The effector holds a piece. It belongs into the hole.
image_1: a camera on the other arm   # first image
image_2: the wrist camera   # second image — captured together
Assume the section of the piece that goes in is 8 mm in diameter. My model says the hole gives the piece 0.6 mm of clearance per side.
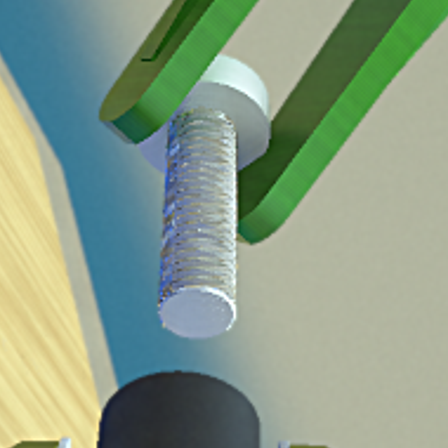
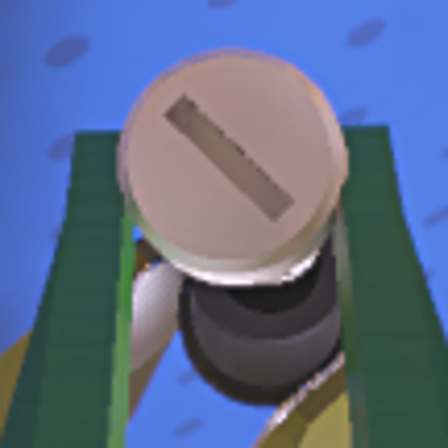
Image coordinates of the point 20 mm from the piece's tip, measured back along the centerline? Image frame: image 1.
(201, 177)
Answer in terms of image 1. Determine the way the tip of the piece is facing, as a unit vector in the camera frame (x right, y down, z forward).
[0.00, 0.74, -0.67]
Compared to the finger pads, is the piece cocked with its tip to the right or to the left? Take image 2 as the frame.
right
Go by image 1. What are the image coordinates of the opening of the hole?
(180, 426)
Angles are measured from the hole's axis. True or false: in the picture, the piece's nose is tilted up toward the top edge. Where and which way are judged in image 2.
True
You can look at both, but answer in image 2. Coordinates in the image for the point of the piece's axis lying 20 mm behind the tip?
(248, 191)
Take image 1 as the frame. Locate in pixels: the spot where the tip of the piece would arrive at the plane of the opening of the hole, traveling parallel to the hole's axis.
(192, 420)
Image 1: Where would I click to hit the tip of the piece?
(197, 315)
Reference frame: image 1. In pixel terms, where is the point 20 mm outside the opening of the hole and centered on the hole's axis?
(187, 287)
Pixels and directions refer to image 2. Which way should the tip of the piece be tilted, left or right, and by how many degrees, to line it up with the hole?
Left, 6.1 degrees
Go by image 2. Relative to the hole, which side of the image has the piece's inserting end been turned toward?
Right
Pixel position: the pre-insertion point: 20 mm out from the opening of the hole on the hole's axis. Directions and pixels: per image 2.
(271, 201)
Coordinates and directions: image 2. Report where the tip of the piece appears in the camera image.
(274, 234)
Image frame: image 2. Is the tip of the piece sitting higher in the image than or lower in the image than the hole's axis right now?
lower
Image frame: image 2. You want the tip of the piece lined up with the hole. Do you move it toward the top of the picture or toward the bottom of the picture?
up
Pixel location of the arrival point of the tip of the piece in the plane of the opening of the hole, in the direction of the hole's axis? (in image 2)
(272, 276)
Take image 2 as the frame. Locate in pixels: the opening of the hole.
(269, 262)
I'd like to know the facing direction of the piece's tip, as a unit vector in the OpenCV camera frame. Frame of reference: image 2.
[0.14, 0.25, 0.96]
